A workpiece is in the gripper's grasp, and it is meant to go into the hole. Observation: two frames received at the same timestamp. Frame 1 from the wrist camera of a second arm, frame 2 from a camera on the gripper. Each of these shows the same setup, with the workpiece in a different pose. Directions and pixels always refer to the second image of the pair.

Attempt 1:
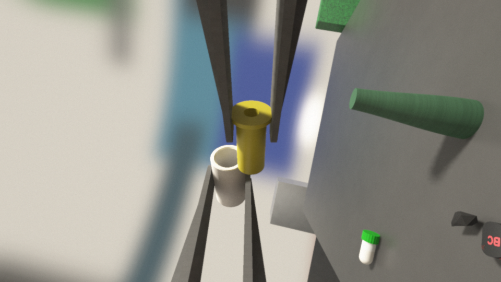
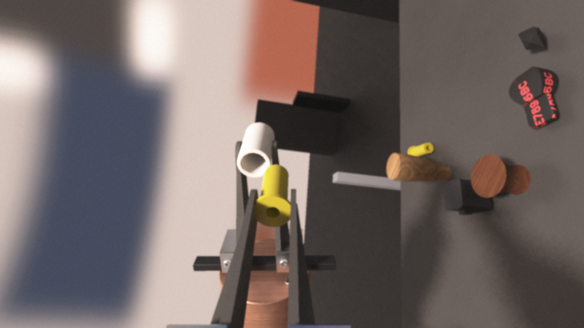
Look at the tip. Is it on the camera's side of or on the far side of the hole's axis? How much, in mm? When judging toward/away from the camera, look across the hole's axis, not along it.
far side, 4 mm

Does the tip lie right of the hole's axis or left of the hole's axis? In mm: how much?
right, 13 mm

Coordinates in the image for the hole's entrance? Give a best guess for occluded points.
[253, 164]

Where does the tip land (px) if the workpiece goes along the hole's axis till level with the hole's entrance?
[276, 173]

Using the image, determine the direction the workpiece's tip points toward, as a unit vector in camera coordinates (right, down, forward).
[0.01, -0.51, 0.86]

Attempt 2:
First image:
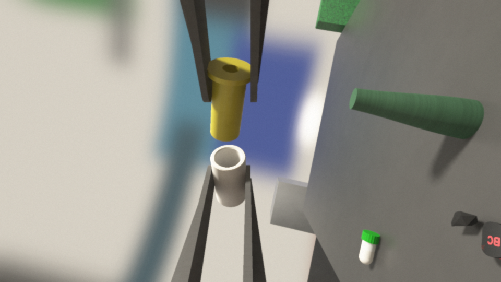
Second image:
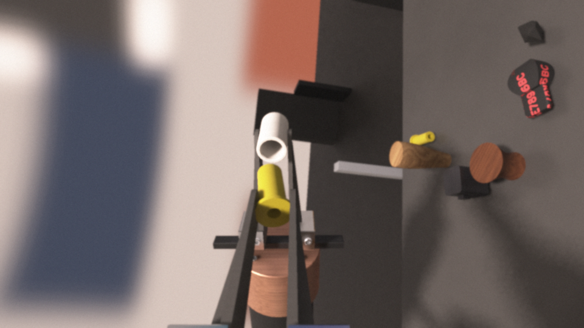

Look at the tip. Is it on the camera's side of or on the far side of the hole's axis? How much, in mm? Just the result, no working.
far side, 3 mm

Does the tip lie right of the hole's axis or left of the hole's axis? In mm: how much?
0 mm

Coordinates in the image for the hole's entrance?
[271, 150]

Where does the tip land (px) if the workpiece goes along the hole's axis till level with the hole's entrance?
[272, 154]

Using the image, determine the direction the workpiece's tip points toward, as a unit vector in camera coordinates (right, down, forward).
[-0.12, -0.55, 0.83]

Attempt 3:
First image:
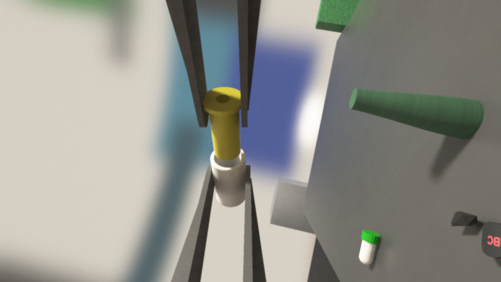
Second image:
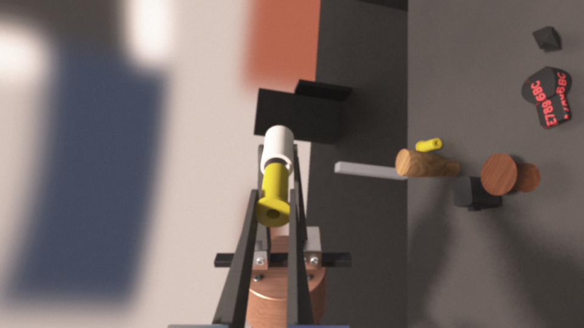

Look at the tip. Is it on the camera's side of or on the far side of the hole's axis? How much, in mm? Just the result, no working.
0 mm

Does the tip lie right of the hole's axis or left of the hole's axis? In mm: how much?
0 mm

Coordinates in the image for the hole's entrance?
[277, 168]

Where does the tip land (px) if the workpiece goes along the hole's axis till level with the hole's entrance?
[277, 168]

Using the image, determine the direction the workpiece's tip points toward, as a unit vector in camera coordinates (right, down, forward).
[0.01, -0.57, 0.82]

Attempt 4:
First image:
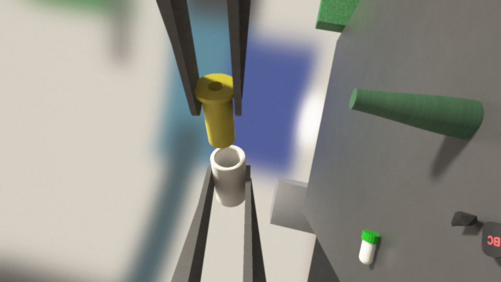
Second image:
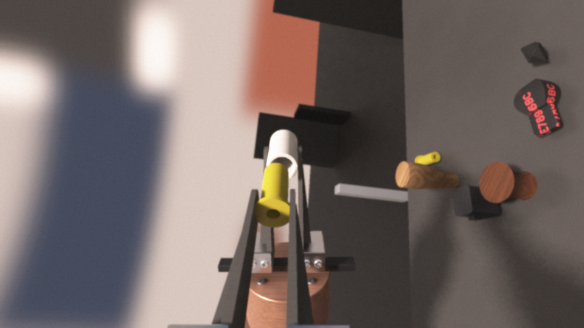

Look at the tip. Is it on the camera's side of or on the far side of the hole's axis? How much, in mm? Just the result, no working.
camera's side, 3 mm

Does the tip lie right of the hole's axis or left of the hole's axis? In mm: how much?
left, 3 mm

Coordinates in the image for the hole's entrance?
[282, 167]

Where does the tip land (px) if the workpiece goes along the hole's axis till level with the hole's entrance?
[277, 163]

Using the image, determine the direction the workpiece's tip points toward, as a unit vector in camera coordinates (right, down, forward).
[0.01, -0.57, 0.82]
